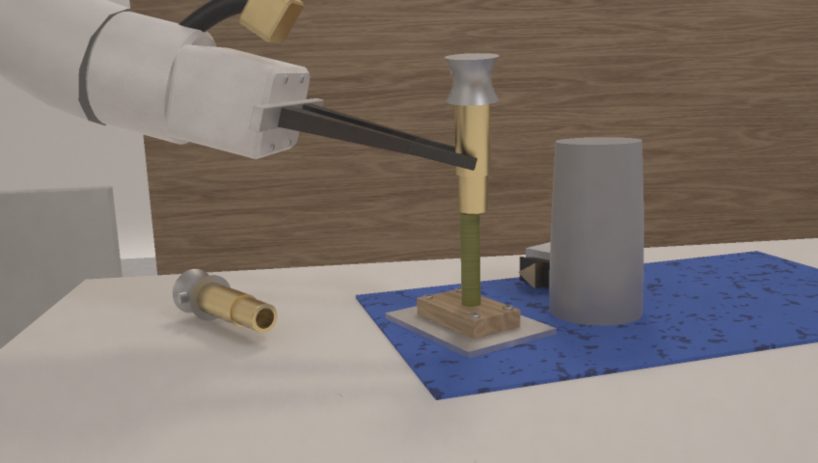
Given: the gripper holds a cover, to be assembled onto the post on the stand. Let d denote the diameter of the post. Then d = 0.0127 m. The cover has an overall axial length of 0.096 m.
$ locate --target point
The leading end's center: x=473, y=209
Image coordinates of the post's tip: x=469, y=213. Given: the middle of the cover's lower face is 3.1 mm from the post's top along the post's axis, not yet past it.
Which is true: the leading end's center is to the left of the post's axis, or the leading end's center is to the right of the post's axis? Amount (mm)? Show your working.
Leading end at x=473, y=209, post at x=469, y=213
Gap along the axis ≈ 3.1 mm
Pushed straight on, it lands at x=473, y=214
Its miss has a component of 4.0 px to the right
Scale that way ≈ 1.57 px/mm
Offset = 4.0 / 1.57 = 2.5 mm
So: right, 2.5 mm
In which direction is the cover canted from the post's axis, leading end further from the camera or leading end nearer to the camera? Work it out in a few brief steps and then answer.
If it were straight, the cover would be seen about 80° from end-on
It's seen about 72° from end-on
Its top leans 80 - 72 = 8° nearer to the camera, so its leading end points further from the camera
So: further
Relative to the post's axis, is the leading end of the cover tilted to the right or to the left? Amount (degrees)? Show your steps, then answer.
Leading end at x=473, y=209
50 mm back along its center line: x=472, y=132
If it were straight, that would be at x=472, y=130
The difference has a component of 0.2 px to the right
At about 1.62 px/mm, that's 0.2 / 1.62 = 0.1 mm
Its top leans asin(0.1 / 50) = 0° that way
So: 0°
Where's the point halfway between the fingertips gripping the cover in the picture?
x=477, y=161
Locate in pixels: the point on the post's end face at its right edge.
x=479, y=213
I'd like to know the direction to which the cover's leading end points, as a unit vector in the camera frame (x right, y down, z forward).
[0.04, 0.94, 0.33]
